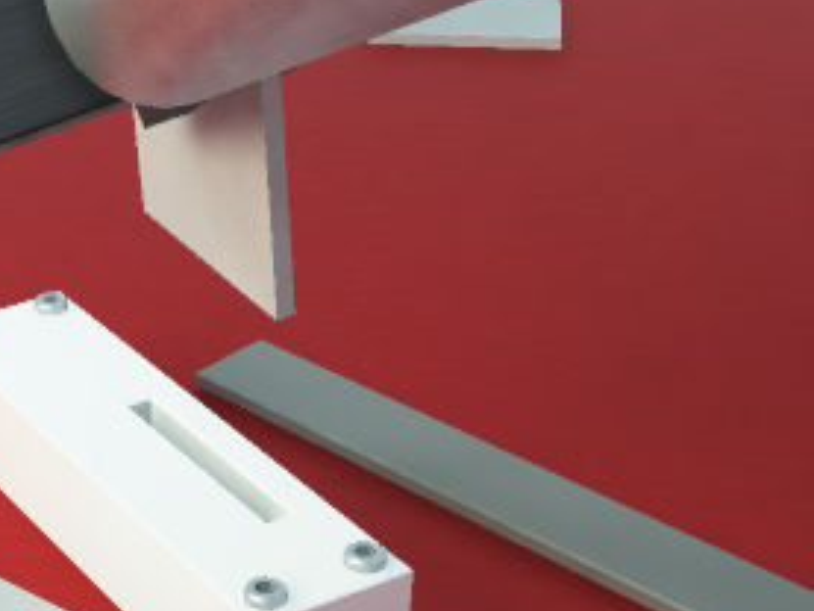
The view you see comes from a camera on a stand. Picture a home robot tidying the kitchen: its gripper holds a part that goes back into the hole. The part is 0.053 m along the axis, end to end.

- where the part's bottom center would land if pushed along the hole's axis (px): (213,455)
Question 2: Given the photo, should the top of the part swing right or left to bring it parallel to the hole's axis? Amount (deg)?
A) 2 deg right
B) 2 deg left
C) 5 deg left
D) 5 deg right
D
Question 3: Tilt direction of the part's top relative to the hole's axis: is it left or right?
left
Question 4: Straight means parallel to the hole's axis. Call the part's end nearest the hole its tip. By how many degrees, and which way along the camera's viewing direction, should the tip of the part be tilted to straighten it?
6° toward the camera
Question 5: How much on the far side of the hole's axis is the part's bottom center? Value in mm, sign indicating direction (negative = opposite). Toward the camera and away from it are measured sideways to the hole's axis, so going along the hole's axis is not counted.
0
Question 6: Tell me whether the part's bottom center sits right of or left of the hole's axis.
right
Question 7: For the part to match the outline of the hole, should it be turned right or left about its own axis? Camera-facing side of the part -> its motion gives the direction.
right
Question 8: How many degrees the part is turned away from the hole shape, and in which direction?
3° clockwise
